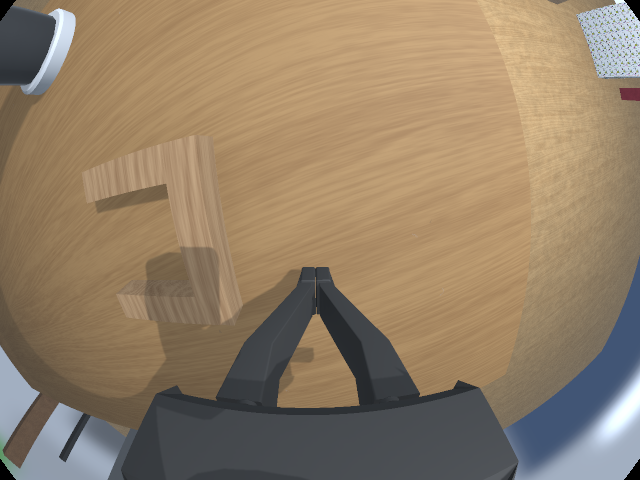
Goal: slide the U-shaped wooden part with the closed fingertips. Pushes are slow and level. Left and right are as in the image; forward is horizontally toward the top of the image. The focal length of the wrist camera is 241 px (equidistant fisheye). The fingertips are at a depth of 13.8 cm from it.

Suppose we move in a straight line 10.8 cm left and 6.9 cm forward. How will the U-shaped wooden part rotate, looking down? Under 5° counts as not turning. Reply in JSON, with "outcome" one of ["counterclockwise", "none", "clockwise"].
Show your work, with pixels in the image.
The push goes from (315, 283) to (135, 176).
In the image, it goes mostly left.
The center of mass is at (166, 239). Projected to the push's height, it's at (161, 242).
The push's line passes above the center of mass.
Pushing left, above the center of mass, turns it counterclockwise.
Answer: {"outcome": "counterclockwise"}

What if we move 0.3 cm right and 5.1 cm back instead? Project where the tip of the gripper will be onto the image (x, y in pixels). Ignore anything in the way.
(320, 345)
